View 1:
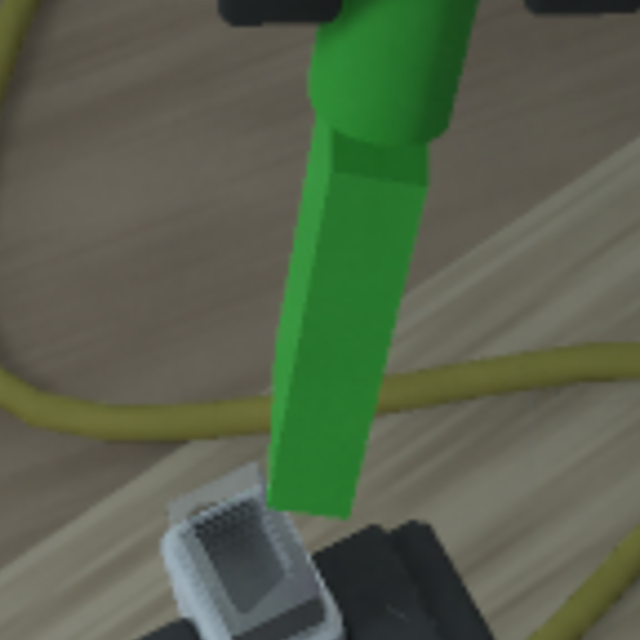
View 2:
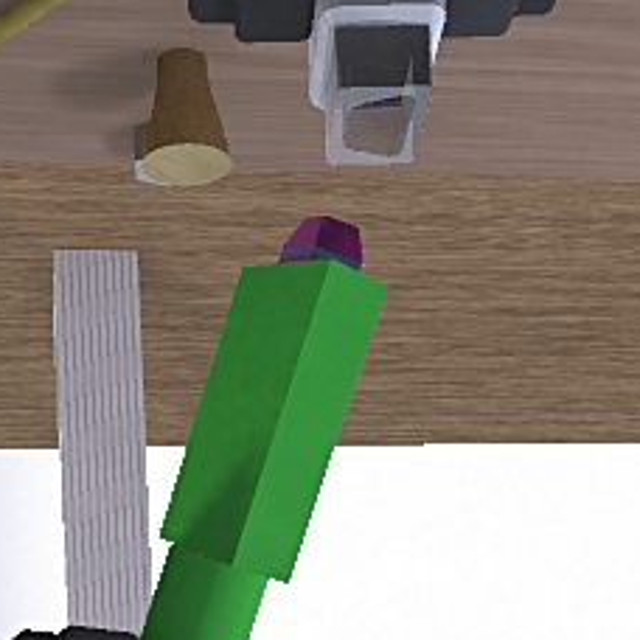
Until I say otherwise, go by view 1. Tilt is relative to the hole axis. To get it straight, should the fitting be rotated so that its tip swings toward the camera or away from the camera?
Away from the camera
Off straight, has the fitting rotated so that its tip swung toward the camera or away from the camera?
Toward the camera
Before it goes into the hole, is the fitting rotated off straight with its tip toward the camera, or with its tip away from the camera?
It's rotated with its tip toward the camera.
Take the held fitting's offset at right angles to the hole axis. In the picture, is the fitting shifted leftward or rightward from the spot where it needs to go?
It's shifted rightward.
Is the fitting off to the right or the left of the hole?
It's off to the right.
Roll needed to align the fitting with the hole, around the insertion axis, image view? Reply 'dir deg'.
ccw 28
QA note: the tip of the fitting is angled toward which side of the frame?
Left
